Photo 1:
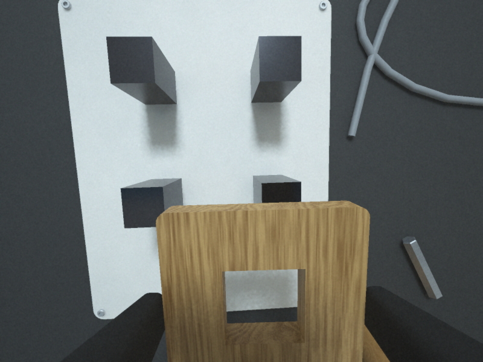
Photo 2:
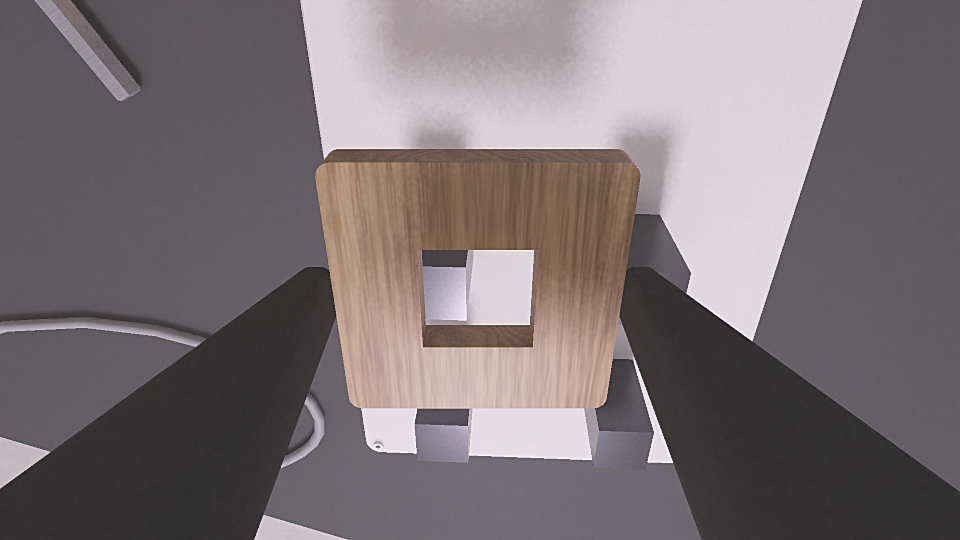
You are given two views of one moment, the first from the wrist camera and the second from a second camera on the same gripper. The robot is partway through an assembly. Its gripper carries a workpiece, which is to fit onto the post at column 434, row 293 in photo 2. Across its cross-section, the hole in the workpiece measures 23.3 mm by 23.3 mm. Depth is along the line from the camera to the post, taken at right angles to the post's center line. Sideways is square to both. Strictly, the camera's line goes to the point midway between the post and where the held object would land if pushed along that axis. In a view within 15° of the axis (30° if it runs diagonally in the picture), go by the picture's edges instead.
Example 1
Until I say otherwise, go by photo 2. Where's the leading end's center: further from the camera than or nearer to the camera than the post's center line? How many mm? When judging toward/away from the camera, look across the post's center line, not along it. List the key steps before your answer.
Photo 2: leading end at x=477, y=280, post at x=434, y=293
Photo 1: leading end at x=261, y=290, post at x=281, y=202
Let g be the gap along the axis, d the offset away from photo 2's camera, and s the offset to the right in photo 2
s ≈ 9.8 mm
In photo 2 it looks -4.7 mm out along the axis: 0.56 g + 0.83 d - 0.05 s = -4.7
In photo 1 it looks 14.1 mm out along the axis: 0.31 g - 0.54 d - 0.78 s = 14.1
Solving: g = 28.2 mm, d = -24.1 mm
Answer: 24.1 mm nearer
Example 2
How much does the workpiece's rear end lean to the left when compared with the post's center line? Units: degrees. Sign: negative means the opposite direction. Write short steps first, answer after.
Leading end at x=477, y=280
10 mm back along its center line: x=477, y=306
If it were straight, that would be at x=475, y=307
The difference has a component of 2.2 px to the right
At about 5.03 px/mm, that's 2.2 / 5.03 = 0.4 mm
Its rear end leans asin(0.4 / 10) = 2° that way, so its leading end points to the left
Answer: -2
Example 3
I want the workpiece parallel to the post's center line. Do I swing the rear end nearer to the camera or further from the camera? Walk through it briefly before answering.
If it were straight, the workpiece would be seen about 32° from end-on
It's seen about 31° from end-on
Its rear end leans 32 - 31 = 1° nearer to the camera, so its leading end points further from the camera
Answer: further
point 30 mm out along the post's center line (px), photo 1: x=304, y=222
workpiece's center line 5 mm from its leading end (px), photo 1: x=263, y=300
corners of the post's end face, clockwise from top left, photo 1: x=261, y=183, x=301, y=181, x=301, y=220, x=262, y=222
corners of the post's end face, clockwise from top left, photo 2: x=400, y=266, x=465, y=267, x=466, y=320, x=405, y=318
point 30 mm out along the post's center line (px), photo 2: x=419, y=364
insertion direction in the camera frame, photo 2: [0.05, -0.52, 0.85]
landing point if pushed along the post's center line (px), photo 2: x=483, y=222
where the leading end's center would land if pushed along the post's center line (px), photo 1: x=252, y=251
